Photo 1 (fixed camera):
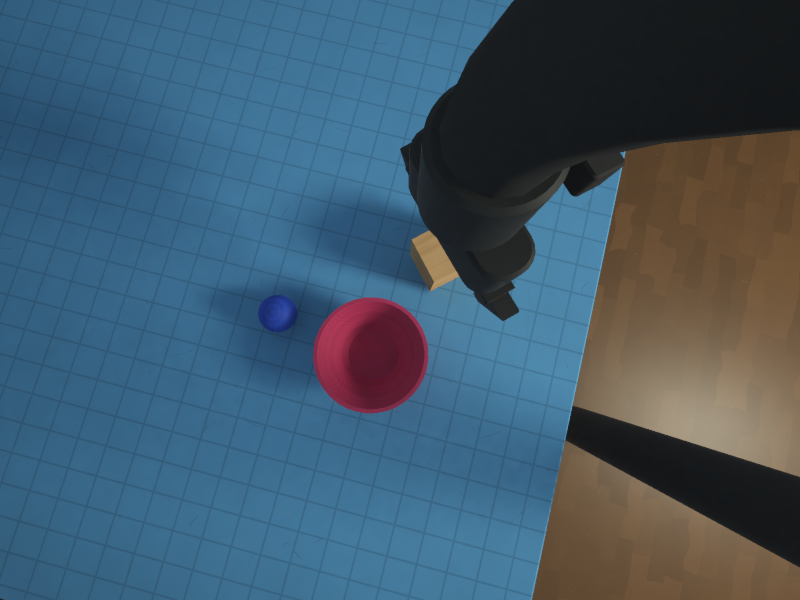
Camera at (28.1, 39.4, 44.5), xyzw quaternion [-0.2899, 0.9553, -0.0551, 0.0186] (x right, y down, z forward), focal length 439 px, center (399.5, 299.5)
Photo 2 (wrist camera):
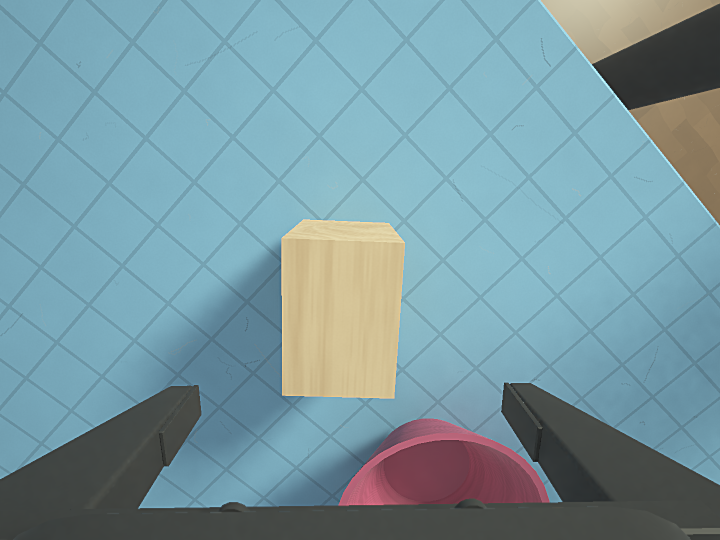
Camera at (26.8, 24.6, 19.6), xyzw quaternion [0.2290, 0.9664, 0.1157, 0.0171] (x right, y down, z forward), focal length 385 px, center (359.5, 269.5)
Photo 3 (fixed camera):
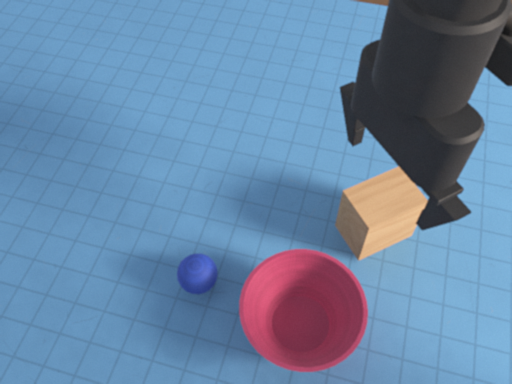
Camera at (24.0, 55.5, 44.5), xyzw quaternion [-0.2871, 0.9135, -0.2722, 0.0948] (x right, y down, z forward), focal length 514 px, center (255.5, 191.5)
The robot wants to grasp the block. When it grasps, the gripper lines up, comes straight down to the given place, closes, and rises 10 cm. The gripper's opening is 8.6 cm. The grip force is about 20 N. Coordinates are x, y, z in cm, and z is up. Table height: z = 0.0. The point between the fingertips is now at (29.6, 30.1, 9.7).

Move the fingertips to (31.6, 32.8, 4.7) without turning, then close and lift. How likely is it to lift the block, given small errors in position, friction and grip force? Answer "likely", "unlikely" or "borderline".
unlikely

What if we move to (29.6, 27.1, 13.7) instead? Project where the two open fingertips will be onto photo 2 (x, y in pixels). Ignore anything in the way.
(14, 390) and (523, 386)

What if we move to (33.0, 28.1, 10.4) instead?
(38, 409) and (364, 406)

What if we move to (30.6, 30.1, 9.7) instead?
(167, 415) and (467, 412)

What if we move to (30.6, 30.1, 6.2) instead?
(213, 358) and (442, 356)

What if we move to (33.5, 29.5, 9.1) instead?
(85, 425) and (369, 422)

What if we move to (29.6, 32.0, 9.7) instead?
(235, 450) and (525, 447)
